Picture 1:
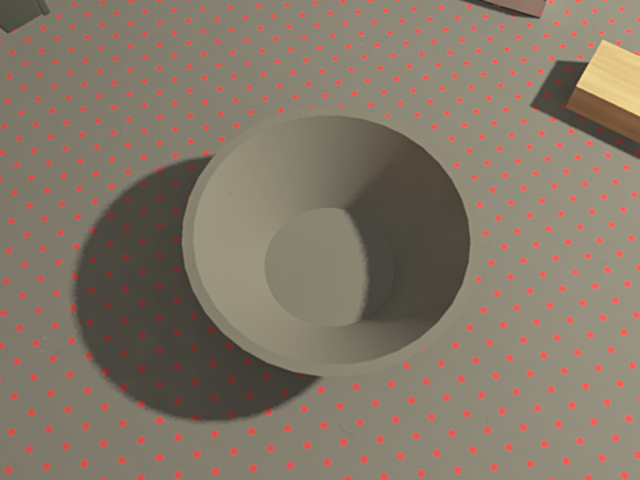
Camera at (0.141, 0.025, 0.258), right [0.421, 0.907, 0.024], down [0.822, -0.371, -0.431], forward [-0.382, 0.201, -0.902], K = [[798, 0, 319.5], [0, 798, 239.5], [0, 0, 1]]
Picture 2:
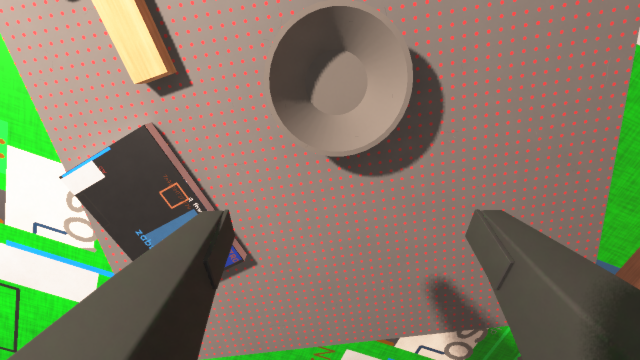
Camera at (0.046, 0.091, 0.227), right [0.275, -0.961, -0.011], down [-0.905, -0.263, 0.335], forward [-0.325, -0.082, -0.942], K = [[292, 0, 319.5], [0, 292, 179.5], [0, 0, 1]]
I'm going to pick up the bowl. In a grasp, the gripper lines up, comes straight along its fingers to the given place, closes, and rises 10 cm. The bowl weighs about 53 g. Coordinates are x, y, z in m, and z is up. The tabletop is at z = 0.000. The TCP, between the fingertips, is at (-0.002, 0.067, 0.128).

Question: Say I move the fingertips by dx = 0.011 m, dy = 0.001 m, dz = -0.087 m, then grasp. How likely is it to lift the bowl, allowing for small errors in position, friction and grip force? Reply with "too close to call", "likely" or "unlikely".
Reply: unlikely
